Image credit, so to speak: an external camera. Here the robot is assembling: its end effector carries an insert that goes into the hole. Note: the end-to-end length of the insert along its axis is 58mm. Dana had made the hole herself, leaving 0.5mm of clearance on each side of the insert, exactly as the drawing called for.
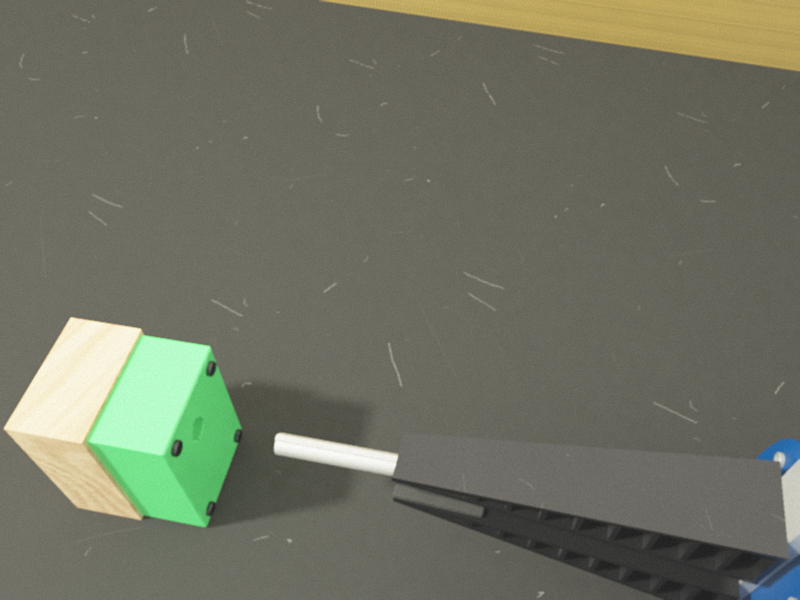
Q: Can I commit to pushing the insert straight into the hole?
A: Yes. It's lined up and straight, so push it straight in.
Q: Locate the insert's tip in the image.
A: [277, 443]
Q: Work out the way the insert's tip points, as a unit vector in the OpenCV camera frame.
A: [-0.98, -0.15, 0.13]
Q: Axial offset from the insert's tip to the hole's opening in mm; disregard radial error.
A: 29.3 mm
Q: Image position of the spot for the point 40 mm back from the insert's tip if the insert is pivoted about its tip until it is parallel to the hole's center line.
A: [390, 463]
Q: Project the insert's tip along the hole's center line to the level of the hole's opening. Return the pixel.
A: [198, 429]
